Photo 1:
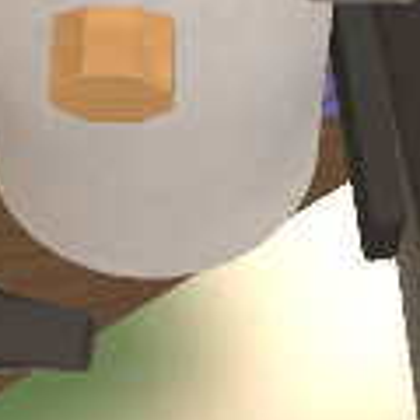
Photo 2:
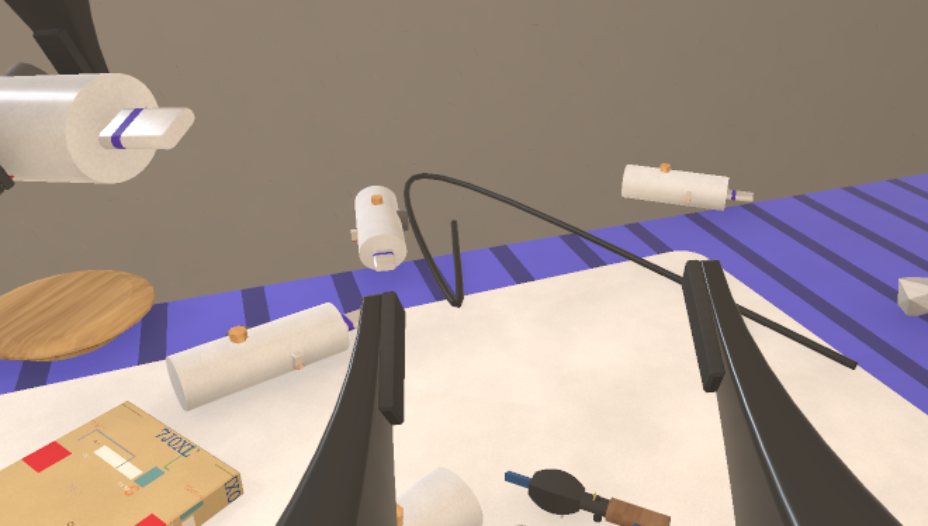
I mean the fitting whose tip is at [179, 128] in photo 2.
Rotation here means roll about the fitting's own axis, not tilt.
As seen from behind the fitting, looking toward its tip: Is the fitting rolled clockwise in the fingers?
Yes
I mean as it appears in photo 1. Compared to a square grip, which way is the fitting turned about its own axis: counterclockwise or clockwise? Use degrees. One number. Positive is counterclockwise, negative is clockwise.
-8
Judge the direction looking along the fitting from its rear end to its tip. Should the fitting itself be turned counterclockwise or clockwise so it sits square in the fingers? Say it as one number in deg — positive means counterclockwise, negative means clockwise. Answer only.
8
